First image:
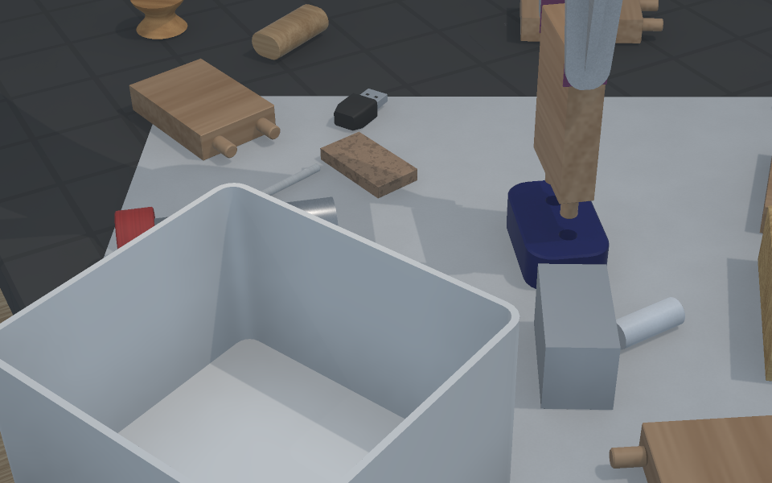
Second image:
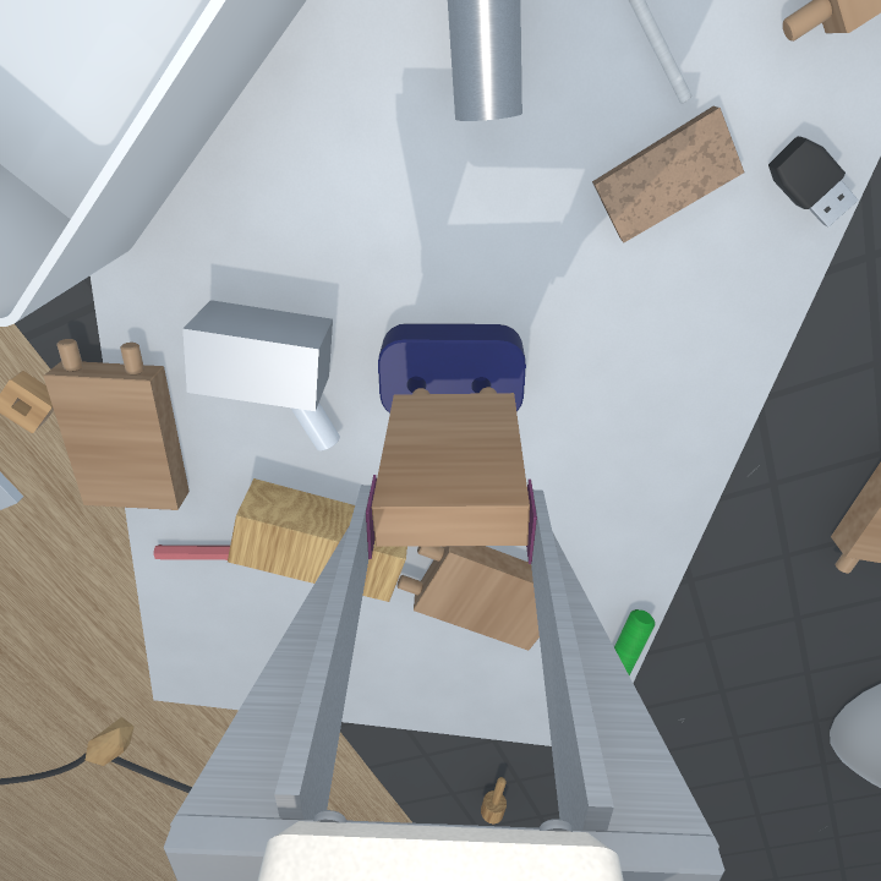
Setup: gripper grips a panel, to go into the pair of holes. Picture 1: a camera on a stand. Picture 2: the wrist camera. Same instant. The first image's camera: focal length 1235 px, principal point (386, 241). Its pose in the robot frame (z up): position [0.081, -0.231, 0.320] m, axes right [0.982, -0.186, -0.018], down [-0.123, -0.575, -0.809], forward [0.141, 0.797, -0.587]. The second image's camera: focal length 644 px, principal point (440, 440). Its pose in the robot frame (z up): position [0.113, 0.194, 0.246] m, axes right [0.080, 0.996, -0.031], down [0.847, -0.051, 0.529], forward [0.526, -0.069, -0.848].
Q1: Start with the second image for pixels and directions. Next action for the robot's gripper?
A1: Move the panel 2 mm to the left. Then guide it straight in.
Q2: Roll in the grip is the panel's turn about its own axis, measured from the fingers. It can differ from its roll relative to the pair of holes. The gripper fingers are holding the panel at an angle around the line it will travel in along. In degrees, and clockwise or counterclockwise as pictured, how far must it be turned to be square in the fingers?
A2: 2.7 degrees, clockwise
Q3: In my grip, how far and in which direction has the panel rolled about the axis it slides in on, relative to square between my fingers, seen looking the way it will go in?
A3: 2.7° counterclockwise
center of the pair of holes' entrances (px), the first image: (561, 217)
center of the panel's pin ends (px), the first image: (560, 197)
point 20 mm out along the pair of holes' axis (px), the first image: (564, 178)
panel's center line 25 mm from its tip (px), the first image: (564, 147)
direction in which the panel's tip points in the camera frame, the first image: [0.02, 0.81, 0.59]
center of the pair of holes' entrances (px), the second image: (448, 385)
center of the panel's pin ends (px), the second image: (454, 395)
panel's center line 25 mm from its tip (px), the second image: (453, 428)
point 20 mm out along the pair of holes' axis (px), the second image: (447, 410)
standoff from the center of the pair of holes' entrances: 9 mm
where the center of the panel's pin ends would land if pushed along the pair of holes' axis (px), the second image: (454, 385)
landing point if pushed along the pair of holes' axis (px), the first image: (559, 214)
